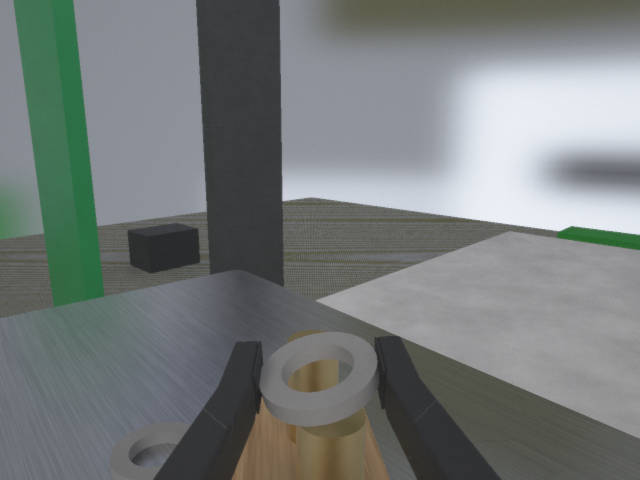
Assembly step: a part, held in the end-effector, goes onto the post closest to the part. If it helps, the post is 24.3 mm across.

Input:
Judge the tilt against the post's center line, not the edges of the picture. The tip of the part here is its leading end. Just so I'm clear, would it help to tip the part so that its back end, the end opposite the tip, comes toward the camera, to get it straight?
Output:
No
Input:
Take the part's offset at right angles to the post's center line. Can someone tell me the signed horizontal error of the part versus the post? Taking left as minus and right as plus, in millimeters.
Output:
-3.4 mm
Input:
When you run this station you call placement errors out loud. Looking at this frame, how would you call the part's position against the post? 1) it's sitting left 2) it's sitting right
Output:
1
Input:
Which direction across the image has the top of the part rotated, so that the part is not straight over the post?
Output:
Left
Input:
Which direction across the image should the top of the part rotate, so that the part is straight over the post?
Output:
Right
